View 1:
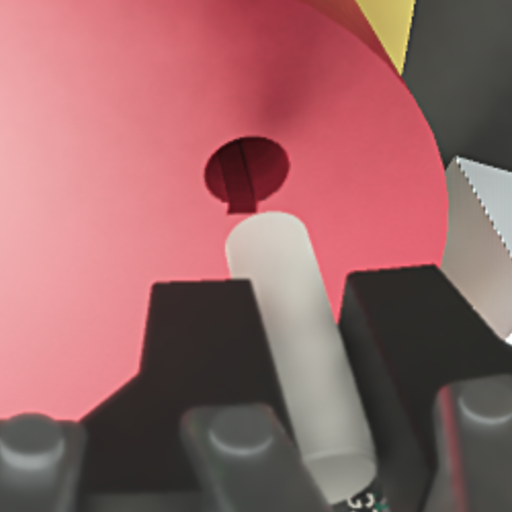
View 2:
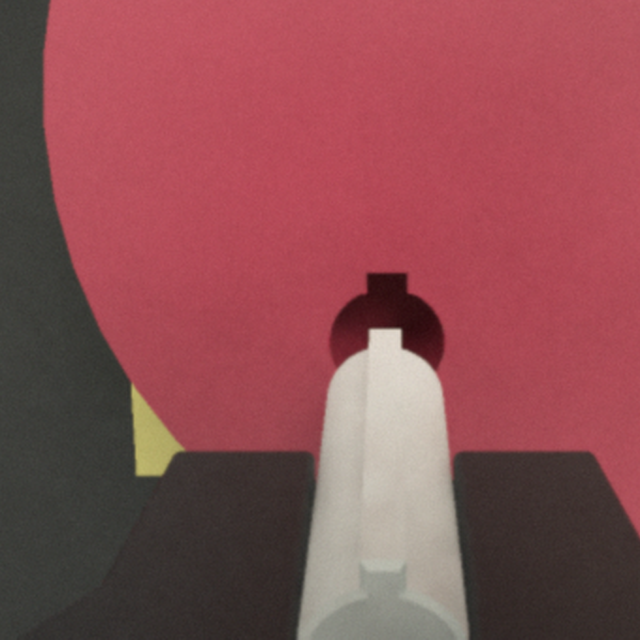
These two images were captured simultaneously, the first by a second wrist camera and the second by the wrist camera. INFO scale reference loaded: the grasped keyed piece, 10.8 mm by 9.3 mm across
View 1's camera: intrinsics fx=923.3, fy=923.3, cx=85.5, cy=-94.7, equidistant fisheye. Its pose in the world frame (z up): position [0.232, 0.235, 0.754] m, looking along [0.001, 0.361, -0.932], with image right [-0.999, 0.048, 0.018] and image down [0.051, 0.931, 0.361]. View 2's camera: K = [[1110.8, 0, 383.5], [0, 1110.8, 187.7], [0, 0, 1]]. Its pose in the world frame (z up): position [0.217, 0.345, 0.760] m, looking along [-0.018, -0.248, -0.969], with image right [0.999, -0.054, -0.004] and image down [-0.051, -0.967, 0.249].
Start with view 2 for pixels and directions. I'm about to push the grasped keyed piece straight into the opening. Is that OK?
Yes. It's lined up and straight, so push it straight in.
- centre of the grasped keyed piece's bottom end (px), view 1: (266, 241)
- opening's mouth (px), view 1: (247, 171)
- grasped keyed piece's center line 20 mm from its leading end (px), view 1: (300, 375)
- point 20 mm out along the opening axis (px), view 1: (277, 284)
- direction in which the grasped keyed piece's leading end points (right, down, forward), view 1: [-0.02, -0.36, 0.93]
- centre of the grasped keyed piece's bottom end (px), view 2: (385, 398)
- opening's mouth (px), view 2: (387, 343)
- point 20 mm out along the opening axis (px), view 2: (386, 446)
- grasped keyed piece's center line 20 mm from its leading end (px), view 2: (384, 534)
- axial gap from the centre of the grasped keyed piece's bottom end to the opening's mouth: 13 mm
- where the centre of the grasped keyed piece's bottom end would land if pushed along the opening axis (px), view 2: (385, 340)
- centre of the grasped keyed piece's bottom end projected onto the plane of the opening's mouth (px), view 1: (248, 174)
